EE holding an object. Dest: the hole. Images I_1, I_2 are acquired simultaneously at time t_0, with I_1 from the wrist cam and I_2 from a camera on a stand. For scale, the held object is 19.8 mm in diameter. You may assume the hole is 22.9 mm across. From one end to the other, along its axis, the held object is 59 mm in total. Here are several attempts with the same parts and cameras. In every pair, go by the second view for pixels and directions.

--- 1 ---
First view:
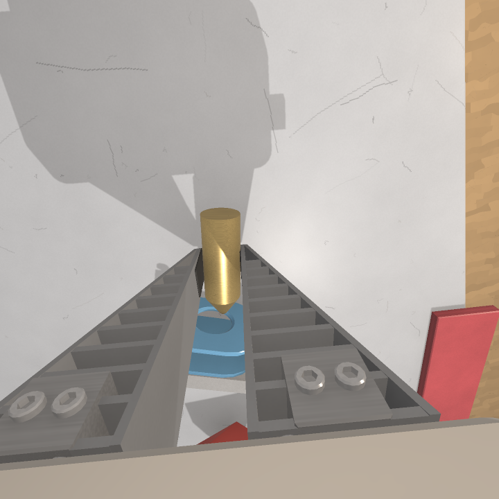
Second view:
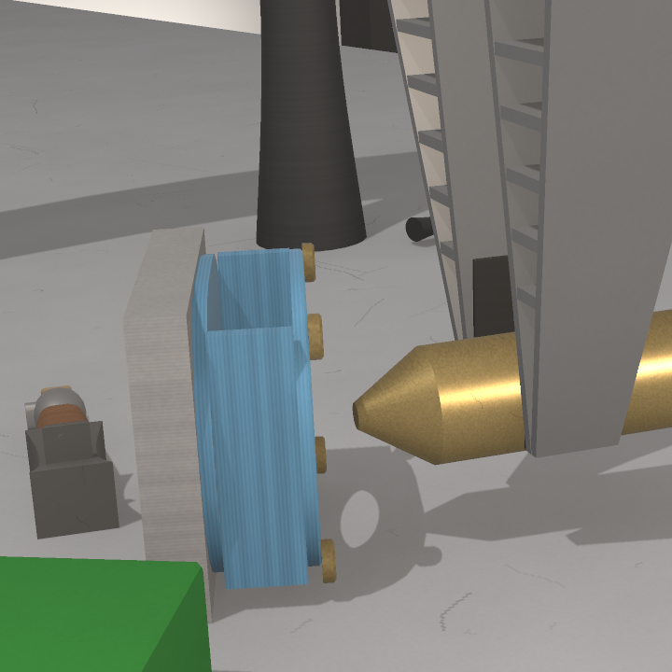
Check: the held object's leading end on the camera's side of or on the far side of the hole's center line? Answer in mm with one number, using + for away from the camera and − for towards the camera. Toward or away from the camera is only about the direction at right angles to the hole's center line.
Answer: -5
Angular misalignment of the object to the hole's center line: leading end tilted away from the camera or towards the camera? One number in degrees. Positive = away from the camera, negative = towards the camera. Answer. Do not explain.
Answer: -9
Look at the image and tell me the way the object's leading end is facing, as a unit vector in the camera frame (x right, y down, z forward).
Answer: [-0.97, 0.14, -0.18]

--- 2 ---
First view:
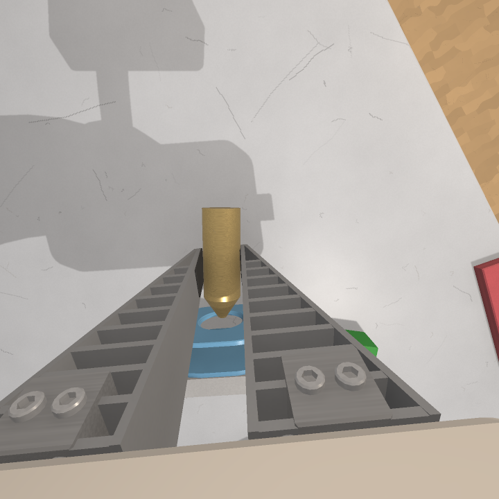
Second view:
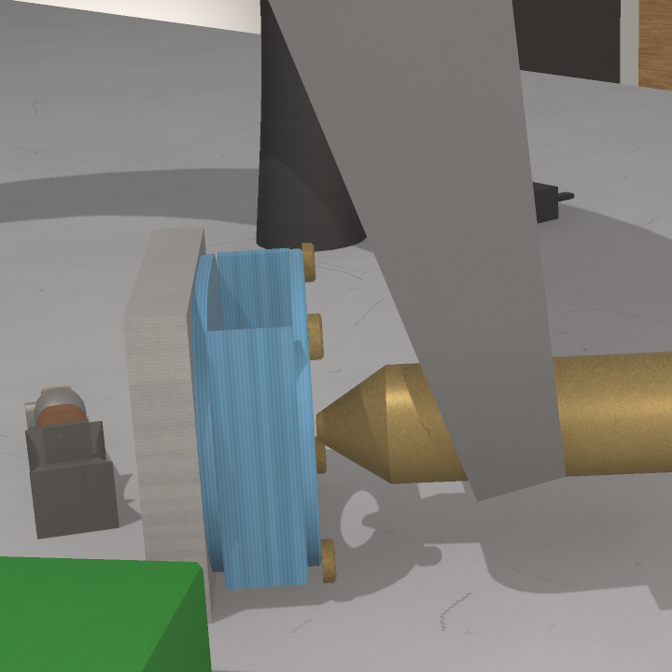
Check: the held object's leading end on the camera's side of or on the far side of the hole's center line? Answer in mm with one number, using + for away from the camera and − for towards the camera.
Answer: 1
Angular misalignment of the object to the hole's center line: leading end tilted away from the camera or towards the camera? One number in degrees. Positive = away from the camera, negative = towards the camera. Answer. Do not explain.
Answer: 5
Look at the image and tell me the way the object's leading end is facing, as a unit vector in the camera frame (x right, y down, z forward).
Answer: [-1.00, 0.05, 0.06]
